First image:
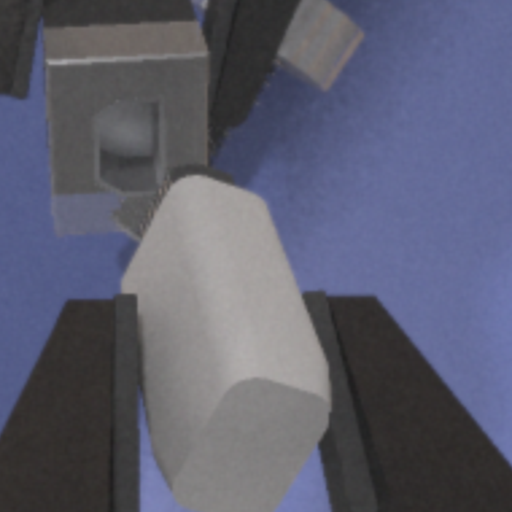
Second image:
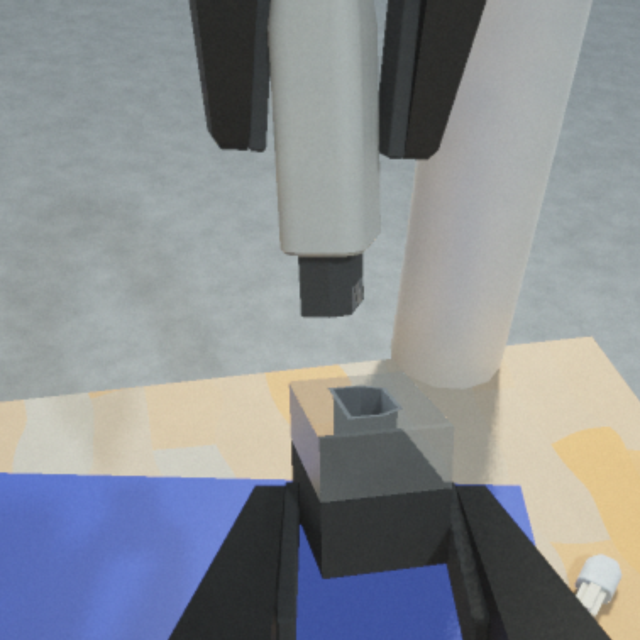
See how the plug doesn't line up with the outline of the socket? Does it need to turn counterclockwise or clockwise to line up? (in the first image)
counterclockwise
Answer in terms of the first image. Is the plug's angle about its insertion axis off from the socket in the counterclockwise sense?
No.
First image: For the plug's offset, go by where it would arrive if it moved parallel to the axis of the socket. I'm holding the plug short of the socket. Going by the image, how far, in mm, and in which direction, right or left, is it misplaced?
4.8 mm, right
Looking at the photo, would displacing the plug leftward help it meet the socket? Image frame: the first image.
Yes
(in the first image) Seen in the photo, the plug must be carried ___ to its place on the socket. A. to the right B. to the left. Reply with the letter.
B
